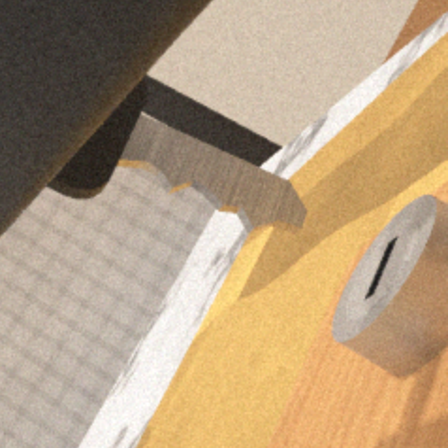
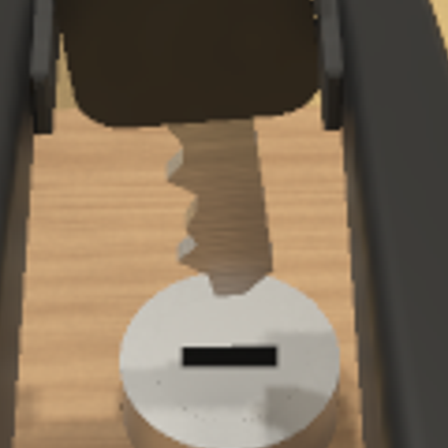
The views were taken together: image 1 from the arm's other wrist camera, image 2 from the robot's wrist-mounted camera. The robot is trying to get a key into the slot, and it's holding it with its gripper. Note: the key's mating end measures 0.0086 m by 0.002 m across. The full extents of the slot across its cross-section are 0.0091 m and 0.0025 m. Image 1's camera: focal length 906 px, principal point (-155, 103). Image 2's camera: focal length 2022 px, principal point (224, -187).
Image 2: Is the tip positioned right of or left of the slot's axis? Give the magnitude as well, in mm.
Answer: 0.0 mm
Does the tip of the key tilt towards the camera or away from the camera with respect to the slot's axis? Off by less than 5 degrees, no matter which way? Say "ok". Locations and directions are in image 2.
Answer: ok
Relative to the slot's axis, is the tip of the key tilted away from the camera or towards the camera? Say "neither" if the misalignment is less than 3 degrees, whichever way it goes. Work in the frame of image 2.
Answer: neither
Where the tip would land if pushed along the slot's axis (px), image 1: (382, 267)
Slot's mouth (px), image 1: (381, 268)
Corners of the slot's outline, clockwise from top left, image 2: (181, 347), (277, 345), (278, 367), (181, 368)
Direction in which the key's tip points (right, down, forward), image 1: [0.87, 0.42, -0.25]
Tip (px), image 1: (301, 222)
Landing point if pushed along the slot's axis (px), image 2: (230, 358)
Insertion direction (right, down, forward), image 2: [0.01, 0.80, 0.60]
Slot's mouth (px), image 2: (229, 357)
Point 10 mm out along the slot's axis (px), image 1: (301, 223)
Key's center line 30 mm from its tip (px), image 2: (192, 47)
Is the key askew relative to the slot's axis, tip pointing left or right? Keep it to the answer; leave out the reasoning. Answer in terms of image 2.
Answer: Right
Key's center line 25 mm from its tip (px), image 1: (110, 135)
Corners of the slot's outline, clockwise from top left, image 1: (388, 242), (399, 235), (374, 294), (363, 301)
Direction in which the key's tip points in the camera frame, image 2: [0.10, 0.80, 0.60]
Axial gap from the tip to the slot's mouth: 10.1 mm
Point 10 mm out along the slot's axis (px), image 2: (229, 287)
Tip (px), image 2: (229, 287)
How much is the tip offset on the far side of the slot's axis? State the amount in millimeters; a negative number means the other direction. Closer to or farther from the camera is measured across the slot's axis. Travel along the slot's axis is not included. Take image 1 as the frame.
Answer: -0.1
